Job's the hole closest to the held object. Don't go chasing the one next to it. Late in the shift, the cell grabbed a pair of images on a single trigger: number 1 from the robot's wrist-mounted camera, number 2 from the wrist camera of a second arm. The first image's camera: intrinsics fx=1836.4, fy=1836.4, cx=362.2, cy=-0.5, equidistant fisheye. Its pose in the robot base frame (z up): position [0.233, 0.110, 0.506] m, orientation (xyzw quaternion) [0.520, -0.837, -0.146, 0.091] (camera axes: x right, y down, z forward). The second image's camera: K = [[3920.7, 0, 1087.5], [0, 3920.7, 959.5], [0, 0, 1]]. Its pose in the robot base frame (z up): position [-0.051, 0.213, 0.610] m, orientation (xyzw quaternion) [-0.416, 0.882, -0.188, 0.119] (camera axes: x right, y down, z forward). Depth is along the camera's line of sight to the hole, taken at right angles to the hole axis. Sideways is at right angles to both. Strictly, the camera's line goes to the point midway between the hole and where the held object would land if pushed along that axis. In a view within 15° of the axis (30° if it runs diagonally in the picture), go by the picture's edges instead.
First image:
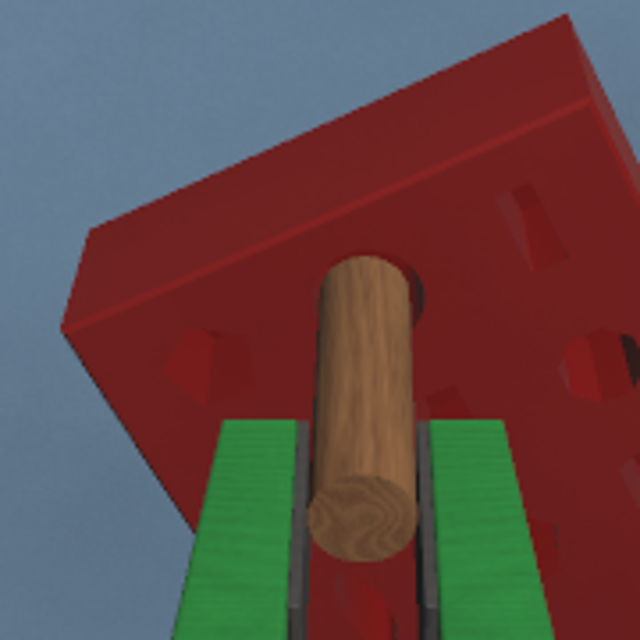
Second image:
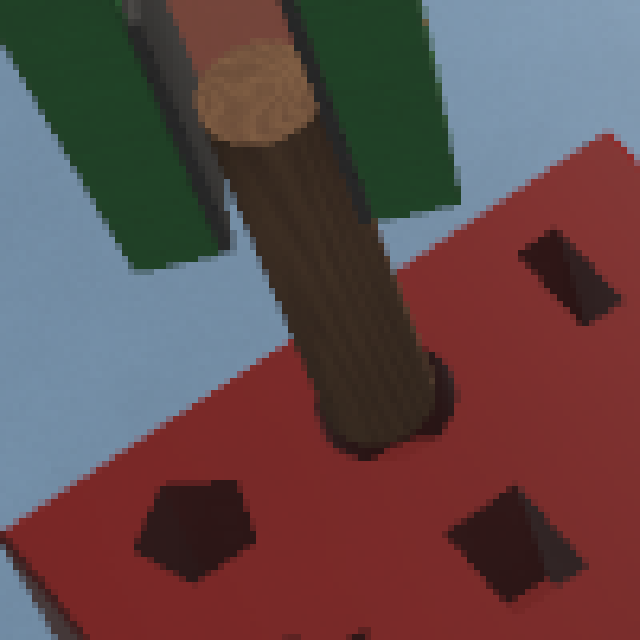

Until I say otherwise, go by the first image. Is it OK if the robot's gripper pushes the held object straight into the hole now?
Yes. It's lined up and straight, so guide it straight in.
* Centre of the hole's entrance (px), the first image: [368, 299]
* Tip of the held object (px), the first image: [364, 296]
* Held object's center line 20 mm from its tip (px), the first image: [363, 392]
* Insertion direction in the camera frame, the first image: [0.00, -0.34, 0.94]
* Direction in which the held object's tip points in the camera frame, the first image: [0.01, -0.34, 0.94]
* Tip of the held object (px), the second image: [379, 396]
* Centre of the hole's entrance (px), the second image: [385, 401]
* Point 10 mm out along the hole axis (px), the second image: [360, 334]
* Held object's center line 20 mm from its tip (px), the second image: [325, 259]
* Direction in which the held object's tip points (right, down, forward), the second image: [0.06, 0.43, 0.90]
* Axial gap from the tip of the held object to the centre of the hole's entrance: 0.2 mm
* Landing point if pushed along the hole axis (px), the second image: [379, 397]
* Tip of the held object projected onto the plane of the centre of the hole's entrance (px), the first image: [364, 295]
